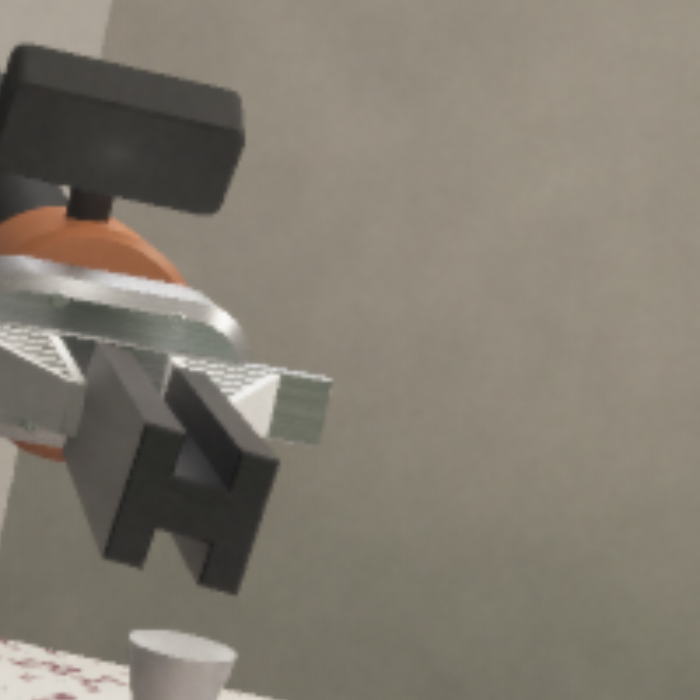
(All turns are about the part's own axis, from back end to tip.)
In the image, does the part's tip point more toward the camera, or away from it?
toward
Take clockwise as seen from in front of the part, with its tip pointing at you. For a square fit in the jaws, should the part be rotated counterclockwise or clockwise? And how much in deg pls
counterclockwise, 6°
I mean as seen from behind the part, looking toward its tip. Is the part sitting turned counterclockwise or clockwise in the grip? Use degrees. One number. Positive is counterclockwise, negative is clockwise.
+6
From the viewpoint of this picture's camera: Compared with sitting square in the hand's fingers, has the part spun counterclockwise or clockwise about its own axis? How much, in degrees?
clockwise, 6°
